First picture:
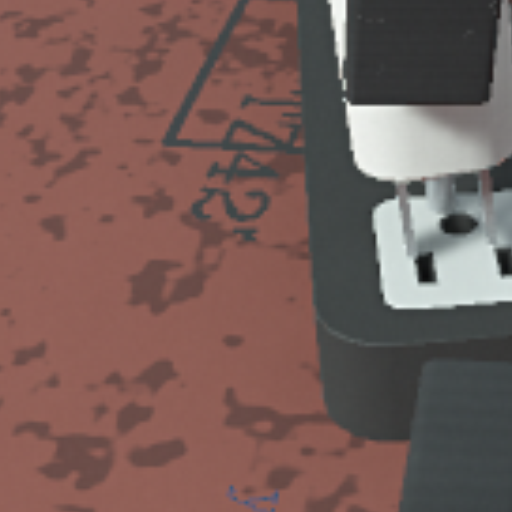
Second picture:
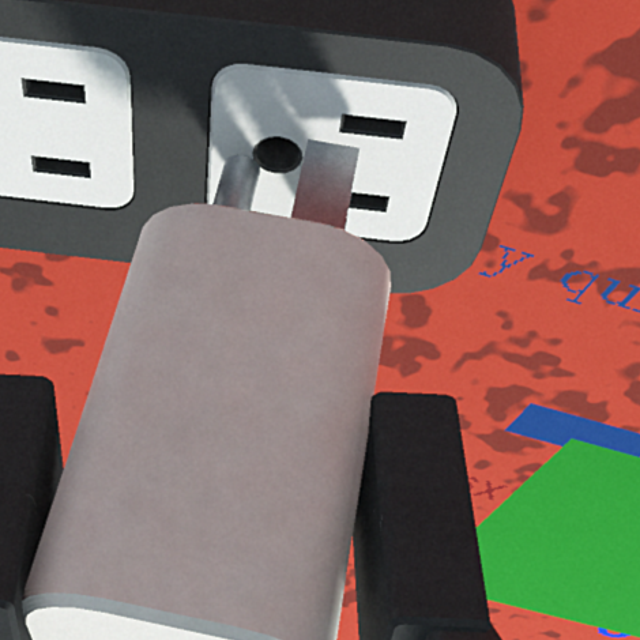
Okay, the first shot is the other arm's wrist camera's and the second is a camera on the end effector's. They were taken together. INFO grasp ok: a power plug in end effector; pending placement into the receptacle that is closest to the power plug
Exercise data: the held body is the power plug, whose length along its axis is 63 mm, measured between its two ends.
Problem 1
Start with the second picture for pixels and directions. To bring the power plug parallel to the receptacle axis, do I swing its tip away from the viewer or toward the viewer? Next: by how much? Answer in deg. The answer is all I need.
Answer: away, 5°
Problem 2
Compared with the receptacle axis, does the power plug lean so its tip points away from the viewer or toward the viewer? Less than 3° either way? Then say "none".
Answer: toward
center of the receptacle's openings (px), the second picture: (324, 160)
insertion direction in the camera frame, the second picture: [0.11, -0.76, 0.64]
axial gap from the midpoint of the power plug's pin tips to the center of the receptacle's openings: 0.9 mm
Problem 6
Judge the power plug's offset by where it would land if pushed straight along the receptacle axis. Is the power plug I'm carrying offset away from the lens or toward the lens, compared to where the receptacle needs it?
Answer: It's offset away from the lens.
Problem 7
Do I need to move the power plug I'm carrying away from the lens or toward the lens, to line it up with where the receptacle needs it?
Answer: I need to move it toward the lens.
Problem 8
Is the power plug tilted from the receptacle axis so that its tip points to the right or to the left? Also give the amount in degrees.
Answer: right, 5°
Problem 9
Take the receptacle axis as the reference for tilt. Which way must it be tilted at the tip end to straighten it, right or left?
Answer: left
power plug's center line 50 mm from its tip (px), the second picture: (201, 541)
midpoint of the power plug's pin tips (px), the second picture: (288, 173)
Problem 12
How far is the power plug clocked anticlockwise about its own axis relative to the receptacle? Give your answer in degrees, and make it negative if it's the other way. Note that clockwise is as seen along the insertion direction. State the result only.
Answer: 1
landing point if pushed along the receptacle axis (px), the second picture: (289, 168)
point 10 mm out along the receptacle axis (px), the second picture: (319, 217)
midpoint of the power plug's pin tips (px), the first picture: (447, 226)
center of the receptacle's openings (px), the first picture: (462, 245)
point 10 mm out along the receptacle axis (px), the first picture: (461, 193)
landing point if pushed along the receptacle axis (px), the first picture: (447, 230)
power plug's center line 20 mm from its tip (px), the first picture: (432, 114)
